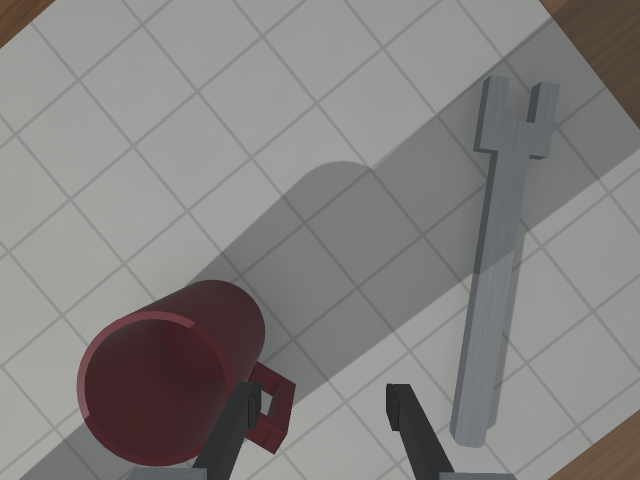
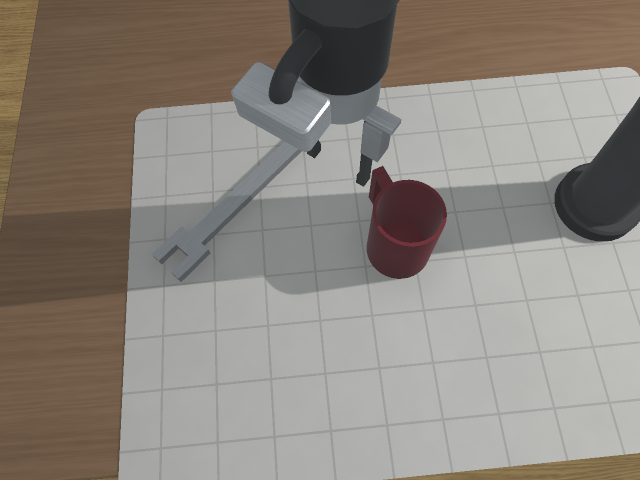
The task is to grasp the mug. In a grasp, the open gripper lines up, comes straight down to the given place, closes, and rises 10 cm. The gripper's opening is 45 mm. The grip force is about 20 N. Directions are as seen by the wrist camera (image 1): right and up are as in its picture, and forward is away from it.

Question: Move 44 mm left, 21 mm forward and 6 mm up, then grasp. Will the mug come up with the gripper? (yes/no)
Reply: no

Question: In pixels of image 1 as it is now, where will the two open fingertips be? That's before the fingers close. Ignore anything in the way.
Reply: [162, 362] and [270, 363]
